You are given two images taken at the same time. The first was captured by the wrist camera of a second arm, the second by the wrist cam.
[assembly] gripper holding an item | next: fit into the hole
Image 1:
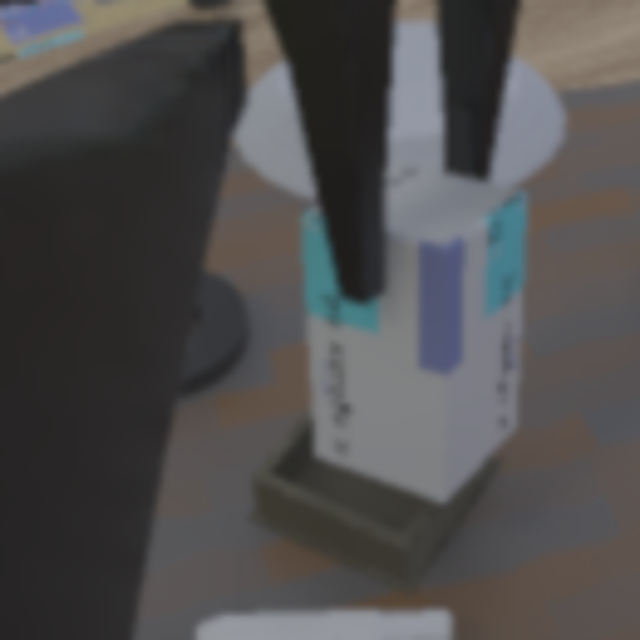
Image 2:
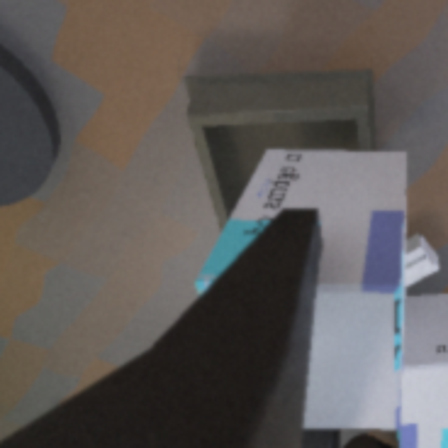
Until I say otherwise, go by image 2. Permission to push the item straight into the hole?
No. Tilt the item's rear end 7.4 degrees right and 10.6 degrees away from the camera, pivoting on its leading end. Shift the item 12.9 mm left. Then guide it straight in.
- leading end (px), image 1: (417, 444)
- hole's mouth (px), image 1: (374, 450)
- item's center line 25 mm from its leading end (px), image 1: (417, 349)
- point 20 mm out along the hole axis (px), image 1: (371, 391)
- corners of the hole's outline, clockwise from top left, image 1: (350, 376), (478, 428), (402, 533), (267, 472)
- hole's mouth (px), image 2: (291, 187)
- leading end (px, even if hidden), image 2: (341, 212)
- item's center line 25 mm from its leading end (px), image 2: (329, 263)
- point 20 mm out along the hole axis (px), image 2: (288, 236)
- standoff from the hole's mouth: 10.3 mm
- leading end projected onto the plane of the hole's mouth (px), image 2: (340, 189)
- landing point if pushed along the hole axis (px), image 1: (418, 474)
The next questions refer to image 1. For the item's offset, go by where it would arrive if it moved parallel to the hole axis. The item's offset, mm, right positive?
10.1 mm
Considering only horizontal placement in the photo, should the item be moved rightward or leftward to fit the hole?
It should be moved leftward.
